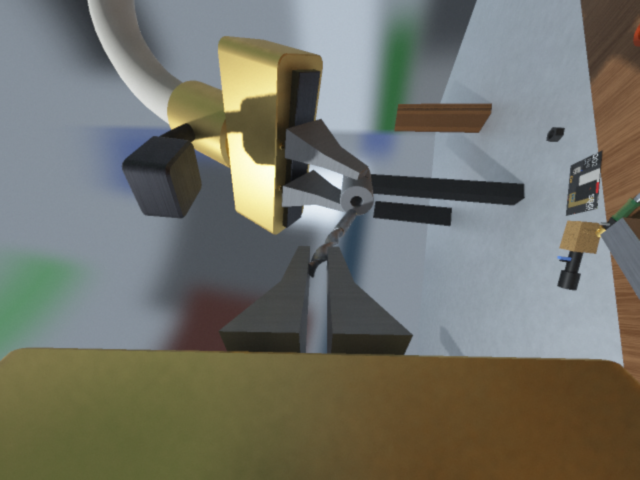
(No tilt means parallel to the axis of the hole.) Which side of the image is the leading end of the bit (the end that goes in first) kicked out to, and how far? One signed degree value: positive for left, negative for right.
-13°

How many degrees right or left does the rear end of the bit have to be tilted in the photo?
13° right.

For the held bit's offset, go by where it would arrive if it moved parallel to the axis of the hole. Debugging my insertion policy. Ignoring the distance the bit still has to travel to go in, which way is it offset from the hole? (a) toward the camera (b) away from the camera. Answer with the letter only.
b

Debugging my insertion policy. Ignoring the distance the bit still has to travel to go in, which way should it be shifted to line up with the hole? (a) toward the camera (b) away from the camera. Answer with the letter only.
a

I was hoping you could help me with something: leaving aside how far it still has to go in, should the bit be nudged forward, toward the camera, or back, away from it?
forward

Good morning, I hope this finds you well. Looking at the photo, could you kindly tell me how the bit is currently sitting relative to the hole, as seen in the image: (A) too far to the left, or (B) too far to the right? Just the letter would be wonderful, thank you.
A

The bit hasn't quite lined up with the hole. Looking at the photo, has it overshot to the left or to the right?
It has overshot to the left.

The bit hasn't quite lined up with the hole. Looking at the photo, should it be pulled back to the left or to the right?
It should be pulled back to the right.

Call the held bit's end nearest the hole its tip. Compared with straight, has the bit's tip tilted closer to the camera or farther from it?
Farther from the camera.

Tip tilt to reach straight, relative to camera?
11° toward the camera.

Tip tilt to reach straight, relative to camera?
11° toward the camera.
